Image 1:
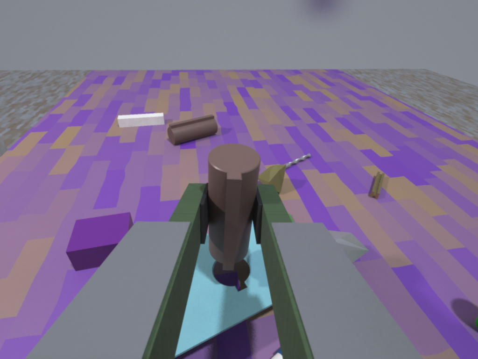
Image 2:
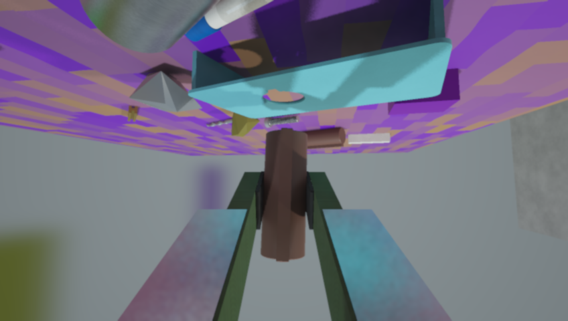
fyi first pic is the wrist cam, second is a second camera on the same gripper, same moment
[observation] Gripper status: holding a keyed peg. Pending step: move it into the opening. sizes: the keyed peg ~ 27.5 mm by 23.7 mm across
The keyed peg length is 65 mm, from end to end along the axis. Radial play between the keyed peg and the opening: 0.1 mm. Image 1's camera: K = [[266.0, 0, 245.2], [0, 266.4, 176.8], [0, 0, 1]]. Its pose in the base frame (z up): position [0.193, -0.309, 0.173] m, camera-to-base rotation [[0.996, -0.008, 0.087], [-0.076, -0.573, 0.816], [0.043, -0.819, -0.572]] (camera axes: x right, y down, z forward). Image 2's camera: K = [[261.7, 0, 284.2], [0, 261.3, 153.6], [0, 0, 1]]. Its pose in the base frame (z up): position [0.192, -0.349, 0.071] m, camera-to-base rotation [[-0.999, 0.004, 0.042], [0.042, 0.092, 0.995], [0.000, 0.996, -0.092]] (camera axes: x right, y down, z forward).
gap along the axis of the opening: 21.1 mm
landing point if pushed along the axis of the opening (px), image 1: (228, 269)
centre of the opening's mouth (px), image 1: (231, 268)

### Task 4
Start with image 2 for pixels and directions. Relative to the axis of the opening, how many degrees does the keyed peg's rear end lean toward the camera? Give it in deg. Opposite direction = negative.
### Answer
3

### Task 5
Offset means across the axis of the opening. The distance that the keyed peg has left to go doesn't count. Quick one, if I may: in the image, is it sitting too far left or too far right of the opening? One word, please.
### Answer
right

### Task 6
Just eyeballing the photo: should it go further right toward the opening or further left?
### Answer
It should go further left.
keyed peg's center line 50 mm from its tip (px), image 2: (283, 224)
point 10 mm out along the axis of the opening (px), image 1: (231, 258)
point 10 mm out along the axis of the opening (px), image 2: (283, 115)
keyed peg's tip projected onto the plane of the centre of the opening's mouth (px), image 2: (286, 98)

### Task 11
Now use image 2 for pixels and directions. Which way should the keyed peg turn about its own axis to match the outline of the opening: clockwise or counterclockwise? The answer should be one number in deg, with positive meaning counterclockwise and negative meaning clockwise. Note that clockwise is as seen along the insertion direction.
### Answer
27

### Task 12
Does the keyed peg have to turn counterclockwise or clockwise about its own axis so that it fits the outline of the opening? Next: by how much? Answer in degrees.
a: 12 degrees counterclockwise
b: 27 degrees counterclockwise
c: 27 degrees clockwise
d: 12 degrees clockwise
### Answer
b
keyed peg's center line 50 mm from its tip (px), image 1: (232, 183)
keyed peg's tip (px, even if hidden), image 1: (228, 247)

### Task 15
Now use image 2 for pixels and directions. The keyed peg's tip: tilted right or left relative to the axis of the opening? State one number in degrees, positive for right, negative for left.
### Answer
2

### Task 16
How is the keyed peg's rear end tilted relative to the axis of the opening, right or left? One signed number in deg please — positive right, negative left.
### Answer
-2
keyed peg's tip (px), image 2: (286, 134)
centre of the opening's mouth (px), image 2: (283, 98)
